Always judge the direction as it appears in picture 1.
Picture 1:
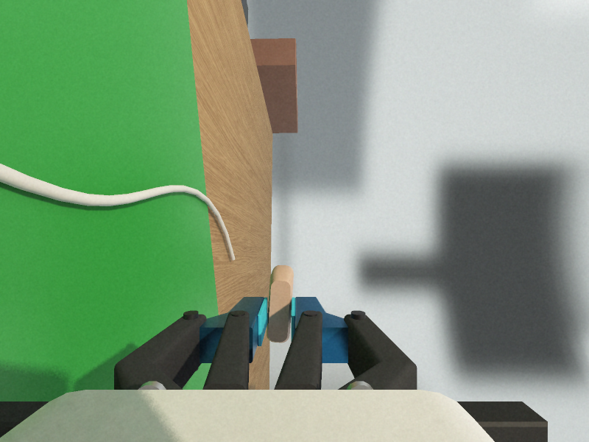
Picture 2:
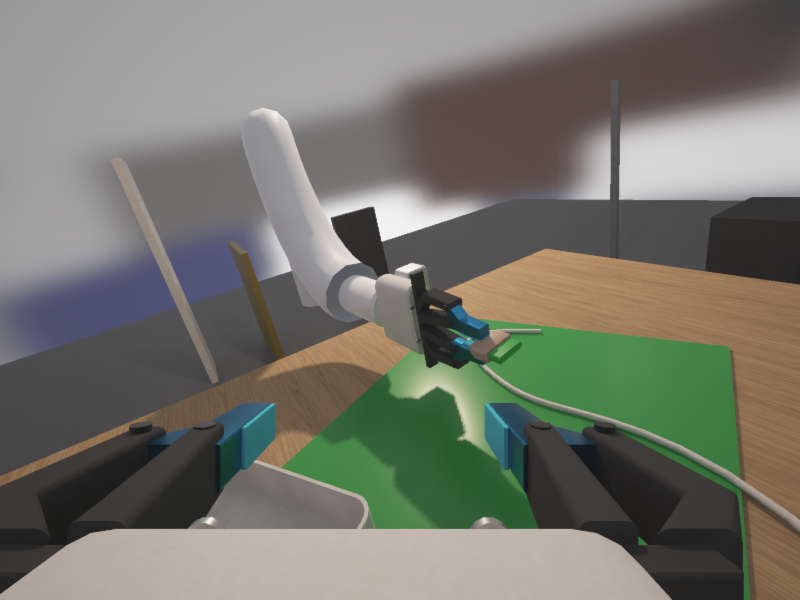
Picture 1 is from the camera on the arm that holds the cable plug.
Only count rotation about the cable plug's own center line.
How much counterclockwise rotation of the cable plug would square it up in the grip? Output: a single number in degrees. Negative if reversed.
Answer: 4

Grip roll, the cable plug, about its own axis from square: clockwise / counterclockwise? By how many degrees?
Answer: 4° clockwise
